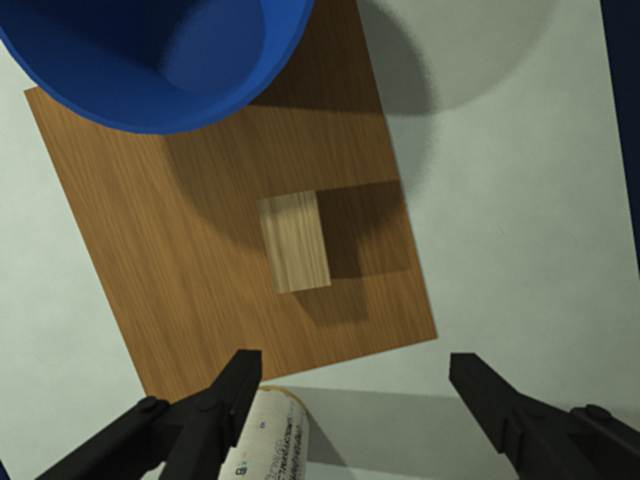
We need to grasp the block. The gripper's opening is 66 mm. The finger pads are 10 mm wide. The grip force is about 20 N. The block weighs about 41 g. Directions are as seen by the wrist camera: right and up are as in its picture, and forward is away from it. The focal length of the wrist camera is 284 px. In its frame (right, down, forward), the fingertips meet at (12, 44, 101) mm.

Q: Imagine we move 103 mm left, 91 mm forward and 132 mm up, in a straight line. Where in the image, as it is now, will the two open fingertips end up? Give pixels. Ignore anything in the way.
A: (137, 110) and (233, 109)

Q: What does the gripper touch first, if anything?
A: The bowl

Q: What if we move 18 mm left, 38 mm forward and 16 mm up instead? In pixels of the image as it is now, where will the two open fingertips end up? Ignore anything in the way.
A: (240, 296) and (376, 298)

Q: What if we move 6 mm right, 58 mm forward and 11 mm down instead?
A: (293, 337) and (411, 338)

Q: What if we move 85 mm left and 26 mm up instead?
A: (24, 289) and (207, 291)

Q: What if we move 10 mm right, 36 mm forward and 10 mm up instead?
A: (298, 310) and (436, 311)

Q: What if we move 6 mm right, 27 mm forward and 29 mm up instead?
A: (286, 272) and (434, 273)

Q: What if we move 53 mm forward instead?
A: (282, 320) and (404, 322)

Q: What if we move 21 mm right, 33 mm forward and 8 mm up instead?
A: (321, 316) and (462, 318)
